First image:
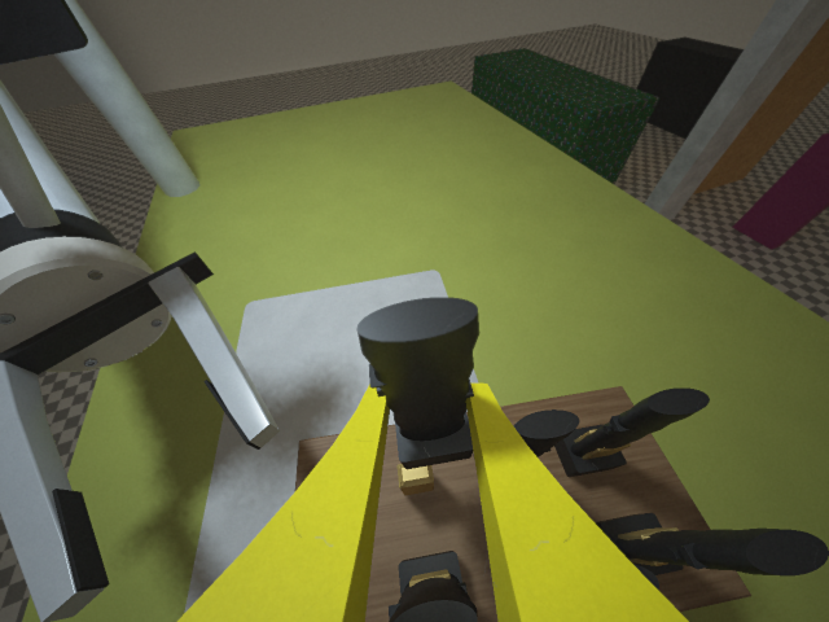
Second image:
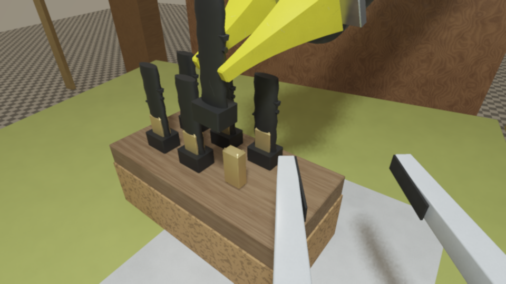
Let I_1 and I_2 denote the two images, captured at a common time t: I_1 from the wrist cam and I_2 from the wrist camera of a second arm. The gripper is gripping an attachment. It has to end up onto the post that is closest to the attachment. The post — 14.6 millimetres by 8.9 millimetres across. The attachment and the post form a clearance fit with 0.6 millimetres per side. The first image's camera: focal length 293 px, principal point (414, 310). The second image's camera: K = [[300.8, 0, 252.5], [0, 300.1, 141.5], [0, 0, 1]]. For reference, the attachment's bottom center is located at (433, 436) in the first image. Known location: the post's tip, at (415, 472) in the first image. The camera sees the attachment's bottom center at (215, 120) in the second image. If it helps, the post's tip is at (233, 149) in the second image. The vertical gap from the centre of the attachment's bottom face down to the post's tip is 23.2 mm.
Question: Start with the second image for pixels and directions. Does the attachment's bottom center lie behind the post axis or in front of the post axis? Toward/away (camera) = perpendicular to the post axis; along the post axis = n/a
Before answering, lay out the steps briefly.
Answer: Bottom at (215, 120), post at (233, 149)
Gap along the axis ≈ 23.2 mm
Pushed straight on, it lands at (217, 149)
Its miss has a component of 1.2 px away from the viewer
Scale that way ≈ 0.81 px/mm
Offset = 1.2 / 0.81 = 1.5 mm
Answer: Behind
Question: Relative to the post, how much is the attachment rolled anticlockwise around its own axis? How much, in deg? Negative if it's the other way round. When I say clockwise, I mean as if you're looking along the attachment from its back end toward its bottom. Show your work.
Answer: Across its bottom, its midline runs from (205, 126) to (224, 115)
Matched to the post, that would run from (205, 126) to (224, 115)
So it's rolled about 0°
Answer: 0
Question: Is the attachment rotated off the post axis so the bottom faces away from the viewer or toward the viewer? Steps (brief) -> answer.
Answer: If it were straight, the attachment would be seen about 61° from end-on
It's seen about 59° from end-on
Its back end leans 61 - 59 = 2° toward the viewer, so its bottom points away from the viewer
Answer: Away
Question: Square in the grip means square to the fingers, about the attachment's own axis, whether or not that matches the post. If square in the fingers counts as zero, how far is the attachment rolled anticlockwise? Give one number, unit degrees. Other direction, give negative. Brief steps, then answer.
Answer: Across its bottom, its midline runs from (205, 126) to (224, 115)
Square in the fingers, that would run from (203, 125) to (226, 116)
So it's rolled about 9° anticlockwise
Answer: +9
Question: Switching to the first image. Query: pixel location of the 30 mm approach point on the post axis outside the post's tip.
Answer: (411, 457)
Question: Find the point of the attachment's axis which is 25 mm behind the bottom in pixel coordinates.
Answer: (430, 414)
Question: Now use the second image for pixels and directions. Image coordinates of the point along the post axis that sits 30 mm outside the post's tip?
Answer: (231, 111)
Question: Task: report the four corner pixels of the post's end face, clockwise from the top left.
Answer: (223, 148), (230, 143), (244, 150), (237, 155)
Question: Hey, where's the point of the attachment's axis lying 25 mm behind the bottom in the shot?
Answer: (213, 86)
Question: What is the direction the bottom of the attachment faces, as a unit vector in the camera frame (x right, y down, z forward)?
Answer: [-0.03, 0.81, 0.58]
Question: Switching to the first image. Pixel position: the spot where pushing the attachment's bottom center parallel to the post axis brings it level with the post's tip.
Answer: (433, 450)
